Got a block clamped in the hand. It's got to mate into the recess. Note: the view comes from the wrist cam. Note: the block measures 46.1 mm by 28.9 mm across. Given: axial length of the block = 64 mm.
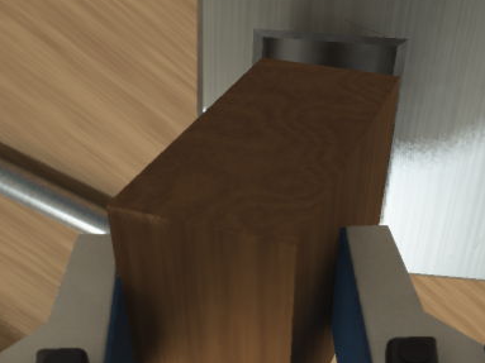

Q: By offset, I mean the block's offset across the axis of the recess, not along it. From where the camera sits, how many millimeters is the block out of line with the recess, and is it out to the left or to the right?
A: 1.0 mm, to the right
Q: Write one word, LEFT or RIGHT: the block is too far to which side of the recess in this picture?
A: RIGHT
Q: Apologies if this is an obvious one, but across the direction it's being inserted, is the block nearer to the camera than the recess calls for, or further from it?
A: further
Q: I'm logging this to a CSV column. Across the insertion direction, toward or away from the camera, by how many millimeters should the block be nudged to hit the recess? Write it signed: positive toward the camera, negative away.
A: 0.7
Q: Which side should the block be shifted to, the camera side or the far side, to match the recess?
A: The camera side, 0.7 mm.
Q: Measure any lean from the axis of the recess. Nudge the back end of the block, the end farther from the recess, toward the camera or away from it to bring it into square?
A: Toward the camera
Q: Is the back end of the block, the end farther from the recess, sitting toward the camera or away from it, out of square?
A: Away from it
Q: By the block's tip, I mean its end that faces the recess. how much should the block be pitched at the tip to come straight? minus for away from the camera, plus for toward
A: -7°
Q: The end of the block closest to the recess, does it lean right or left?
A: It leans right.
